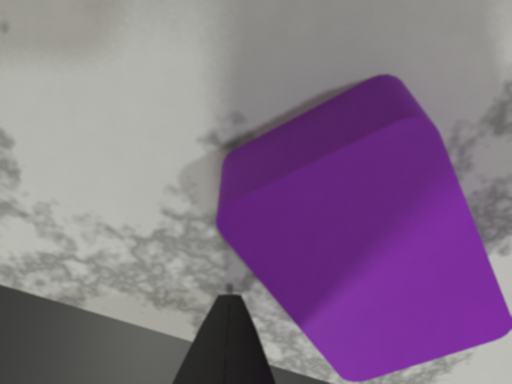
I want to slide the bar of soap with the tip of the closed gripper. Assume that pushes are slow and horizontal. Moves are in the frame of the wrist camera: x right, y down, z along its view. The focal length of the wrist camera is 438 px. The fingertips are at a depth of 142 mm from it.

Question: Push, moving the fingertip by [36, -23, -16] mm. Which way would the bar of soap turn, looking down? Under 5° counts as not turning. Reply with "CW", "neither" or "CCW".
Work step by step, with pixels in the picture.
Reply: The push goes from [230, 304] to [350, 239].
In the picture, it goes mostly right.
The center of mass is at [368, 249]. Projected to the push's height, it's at [363, 232].
The push's line passes through the center of mass.
Pushing right, through the center of mass, slides it with almost no turn.
Answer: neither
